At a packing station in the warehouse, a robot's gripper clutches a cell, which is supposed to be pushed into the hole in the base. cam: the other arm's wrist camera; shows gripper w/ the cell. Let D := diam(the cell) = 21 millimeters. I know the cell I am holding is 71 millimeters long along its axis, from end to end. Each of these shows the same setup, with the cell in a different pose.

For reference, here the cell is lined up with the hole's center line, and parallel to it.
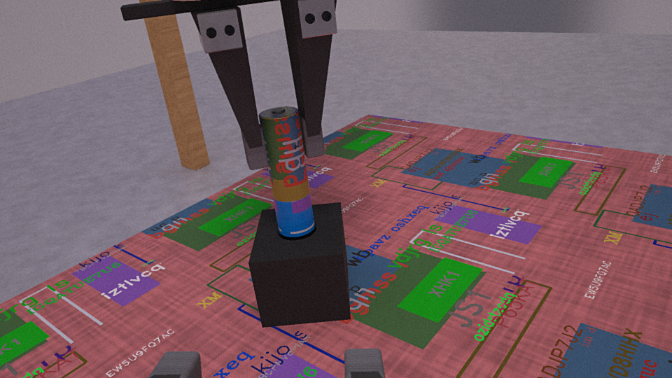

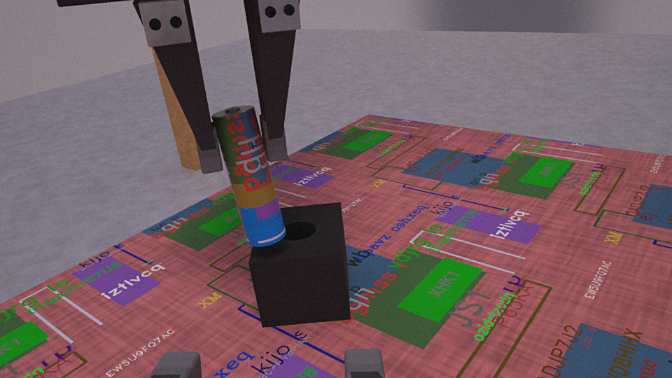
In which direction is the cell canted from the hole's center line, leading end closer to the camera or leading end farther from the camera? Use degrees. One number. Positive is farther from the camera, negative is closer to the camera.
-5
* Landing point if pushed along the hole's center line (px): (269,252)
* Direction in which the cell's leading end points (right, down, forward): [0.18, 0.91, 0.37]

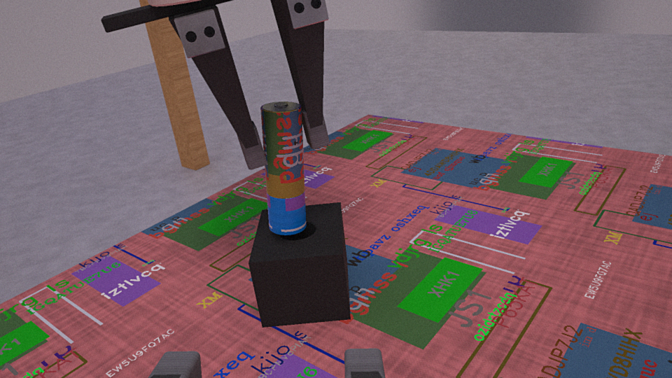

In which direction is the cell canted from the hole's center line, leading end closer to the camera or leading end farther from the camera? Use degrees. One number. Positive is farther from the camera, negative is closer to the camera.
0
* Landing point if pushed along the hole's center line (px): (289,234)
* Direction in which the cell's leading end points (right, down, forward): [0.01, 0.91, 0.42]

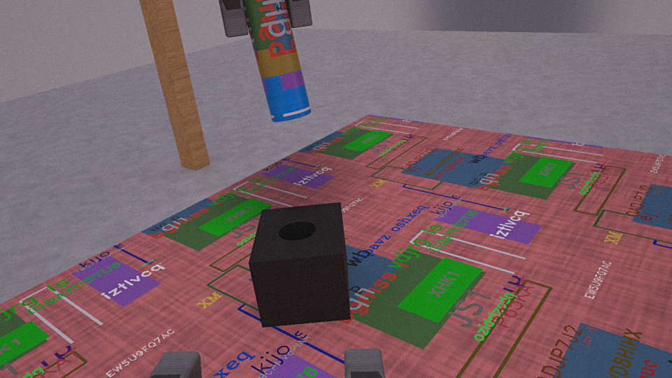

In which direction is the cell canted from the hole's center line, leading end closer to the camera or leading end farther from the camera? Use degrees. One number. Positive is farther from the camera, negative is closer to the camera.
-9
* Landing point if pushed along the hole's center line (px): (308,229)
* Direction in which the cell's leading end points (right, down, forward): [0.21, 0.93, 0.29]

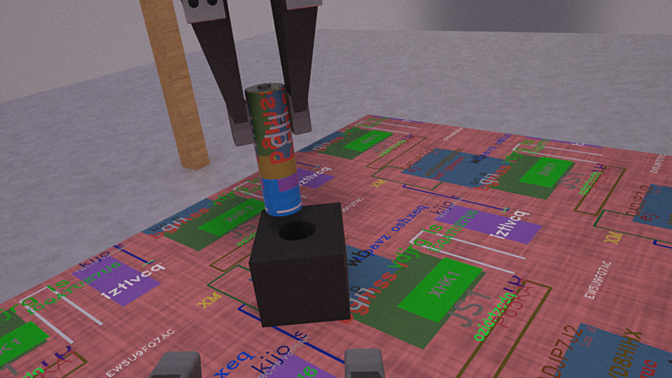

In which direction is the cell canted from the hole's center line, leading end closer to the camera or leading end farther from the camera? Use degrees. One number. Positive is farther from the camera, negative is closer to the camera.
-1
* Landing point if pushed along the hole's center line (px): (287,229)
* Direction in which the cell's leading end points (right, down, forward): [0.10, 0.91, 0.41]

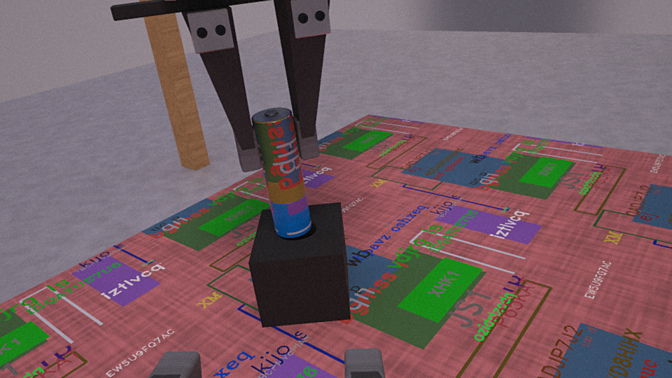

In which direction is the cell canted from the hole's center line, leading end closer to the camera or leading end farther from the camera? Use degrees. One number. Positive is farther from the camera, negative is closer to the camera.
3
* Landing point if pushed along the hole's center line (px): (294,230)
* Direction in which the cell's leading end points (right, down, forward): [0.12, 0.86, 0.49]

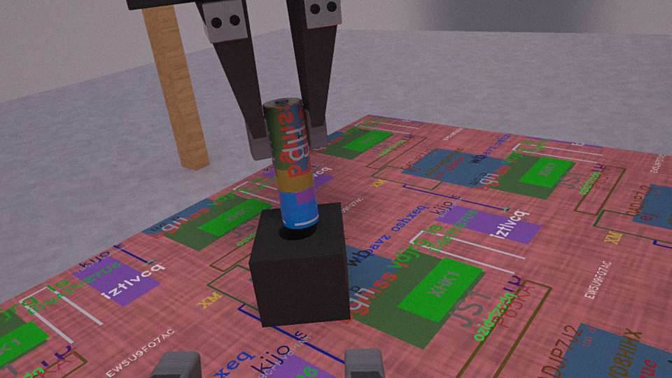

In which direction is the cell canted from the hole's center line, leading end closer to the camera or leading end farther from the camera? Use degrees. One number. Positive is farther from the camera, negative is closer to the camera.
-3
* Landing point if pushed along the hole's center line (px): (302,228)
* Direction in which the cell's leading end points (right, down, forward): [0.11, 0.91, 0.39]

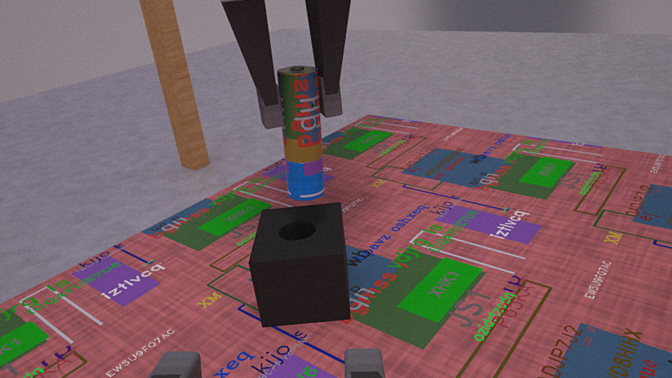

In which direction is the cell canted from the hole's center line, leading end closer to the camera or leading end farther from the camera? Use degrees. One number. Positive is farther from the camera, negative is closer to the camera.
-1
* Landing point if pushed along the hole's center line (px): (311,225)
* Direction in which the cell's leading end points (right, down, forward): [0.04, 0.91, 0.42]
